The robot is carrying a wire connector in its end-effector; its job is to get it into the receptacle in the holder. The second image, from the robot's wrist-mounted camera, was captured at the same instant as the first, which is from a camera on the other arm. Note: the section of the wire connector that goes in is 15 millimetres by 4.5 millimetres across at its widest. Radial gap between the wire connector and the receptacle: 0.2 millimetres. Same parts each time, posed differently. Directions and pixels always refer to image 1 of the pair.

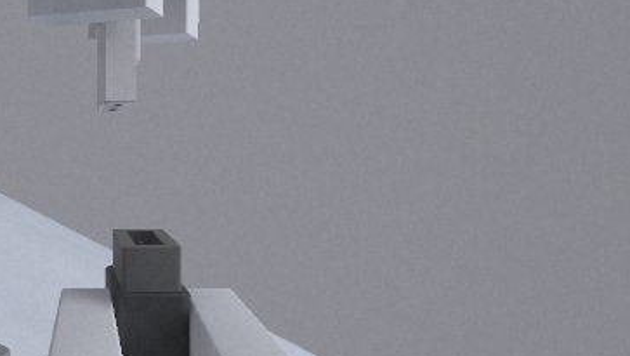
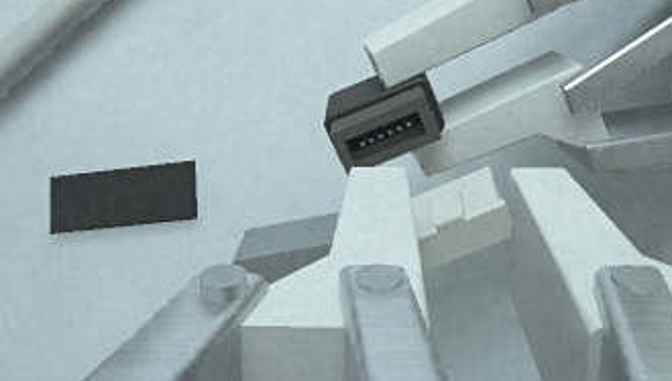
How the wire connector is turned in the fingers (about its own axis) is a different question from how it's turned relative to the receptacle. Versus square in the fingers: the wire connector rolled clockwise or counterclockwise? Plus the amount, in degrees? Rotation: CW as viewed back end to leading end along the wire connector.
counterclockwise, 26°
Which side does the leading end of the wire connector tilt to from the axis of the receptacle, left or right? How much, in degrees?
0°
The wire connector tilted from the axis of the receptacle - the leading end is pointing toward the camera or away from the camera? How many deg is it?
toward, 3°
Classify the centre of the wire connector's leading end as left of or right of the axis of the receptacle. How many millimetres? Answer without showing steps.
left, 5.0 mm
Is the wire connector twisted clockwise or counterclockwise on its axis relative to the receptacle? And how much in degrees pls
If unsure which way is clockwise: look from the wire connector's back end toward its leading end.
counterclockwise, 2°

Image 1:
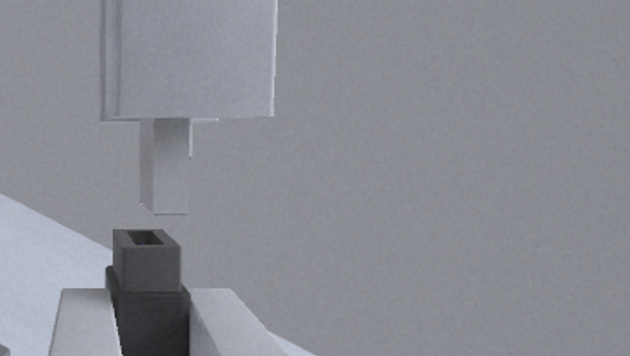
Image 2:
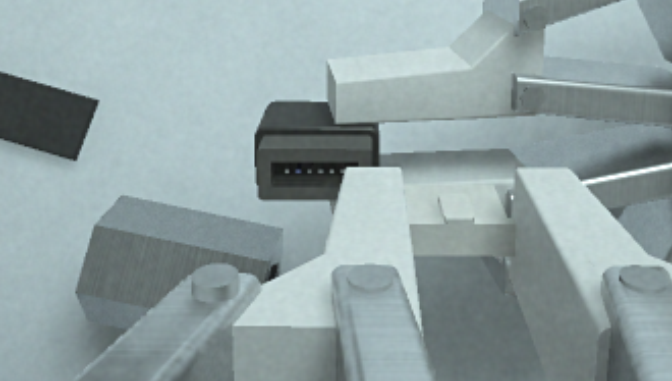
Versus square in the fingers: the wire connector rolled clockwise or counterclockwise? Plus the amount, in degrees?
0°
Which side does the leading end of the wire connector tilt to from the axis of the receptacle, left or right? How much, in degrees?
0°
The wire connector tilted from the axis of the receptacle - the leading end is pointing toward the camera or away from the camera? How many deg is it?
0°
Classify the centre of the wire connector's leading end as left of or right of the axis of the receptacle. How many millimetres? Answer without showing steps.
right, 2.6 mm
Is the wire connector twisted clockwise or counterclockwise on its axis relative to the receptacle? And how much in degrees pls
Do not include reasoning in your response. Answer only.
0°
